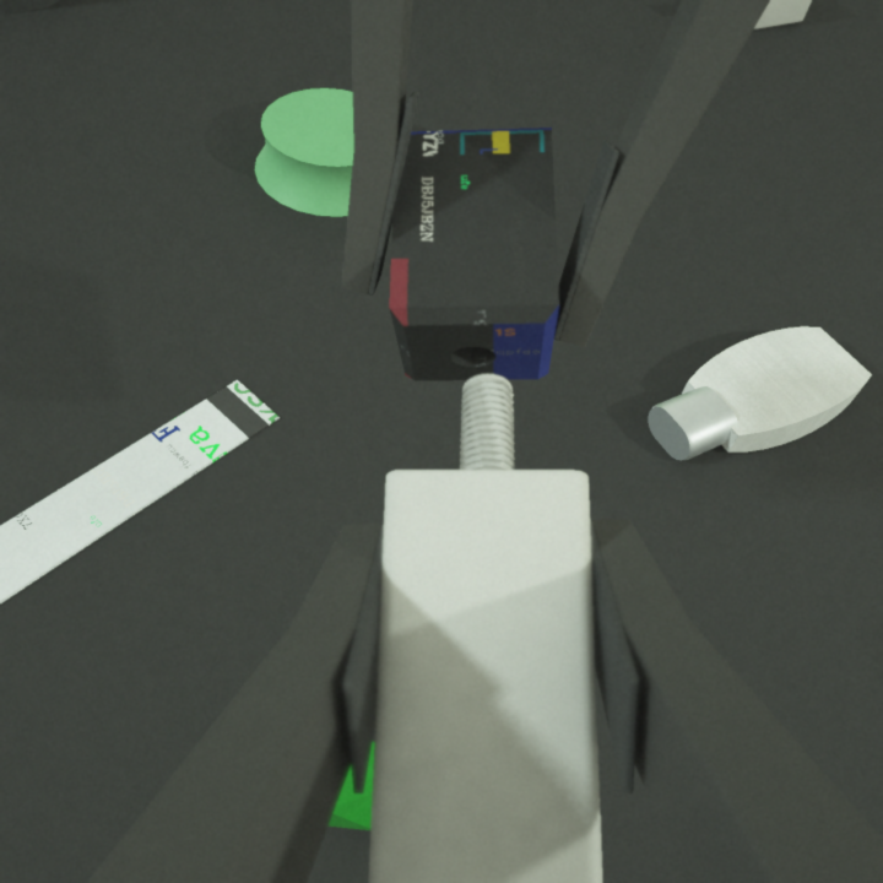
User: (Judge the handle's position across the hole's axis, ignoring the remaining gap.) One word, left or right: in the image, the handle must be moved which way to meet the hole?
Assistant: left
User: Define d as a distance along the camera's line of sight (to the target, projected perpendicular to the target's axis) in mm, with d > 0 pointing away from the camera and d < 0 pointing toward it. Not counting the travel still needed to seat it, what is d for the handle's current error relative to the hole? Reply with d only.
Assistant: -21
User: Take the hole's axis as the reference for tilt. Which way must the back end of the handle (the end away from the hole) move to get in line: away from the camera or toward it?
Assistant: Away from the camera
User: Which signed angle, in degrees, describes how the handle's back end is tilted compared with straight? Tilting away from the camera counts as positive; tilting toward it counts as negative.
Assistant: -15°
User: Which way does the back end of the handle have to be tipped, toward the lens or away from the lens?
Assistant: Away from the lens
